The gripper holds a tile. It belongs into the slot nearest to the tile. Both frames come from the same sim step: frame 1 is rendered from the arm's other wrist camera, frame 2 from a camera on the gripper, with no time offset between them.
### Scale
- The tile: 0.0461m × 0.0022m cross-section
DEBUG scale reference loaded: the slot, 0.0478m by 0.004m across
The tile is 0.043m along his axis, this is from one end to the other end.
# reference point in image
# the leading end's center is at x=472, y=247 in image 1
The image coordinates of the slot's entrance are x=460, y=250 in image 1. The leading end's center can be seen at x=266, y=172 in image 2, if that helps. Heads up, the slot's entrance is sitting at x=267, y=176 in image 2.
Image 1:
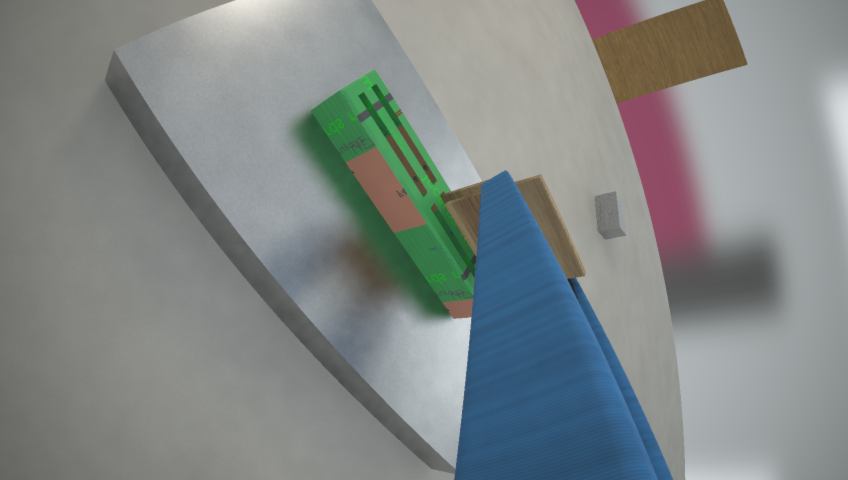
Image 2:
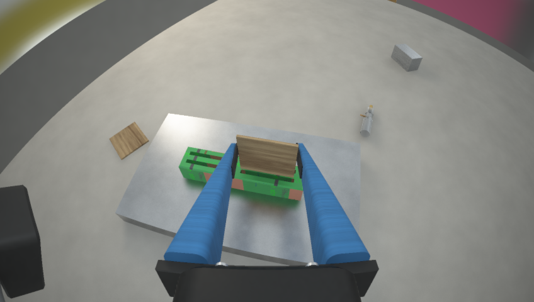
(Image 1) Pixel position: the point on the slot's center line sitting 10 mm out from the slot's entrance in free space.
x=479, y=246
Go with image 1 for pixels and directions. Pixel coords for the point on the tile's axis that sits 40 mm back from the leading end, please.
x=559, y=229
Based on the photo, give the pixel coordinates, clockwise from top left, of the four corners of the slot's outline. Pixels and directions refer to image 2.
x=241, y=169, x=294, y=178, x=293, y=182, x=239, y=173
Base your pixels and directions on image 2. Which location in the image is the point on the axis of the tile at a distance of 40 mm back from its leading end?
x=266, y=142
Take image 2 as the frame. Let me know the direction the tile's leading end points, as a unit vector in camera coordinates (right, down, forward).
[0.00, 0.61, 0.80]
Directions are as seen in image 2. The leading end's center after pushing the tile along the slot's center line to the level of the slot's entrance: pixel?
x=266, y=176
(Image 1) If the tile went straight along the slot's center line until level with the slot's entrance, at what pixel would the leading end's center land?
x=460, y=250
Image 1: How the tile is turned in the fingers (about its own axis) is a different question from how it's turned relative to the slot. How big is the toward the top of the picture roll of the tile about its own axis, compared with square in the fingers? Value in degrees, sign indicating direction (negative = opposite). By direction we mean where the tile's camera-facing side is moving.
12.0
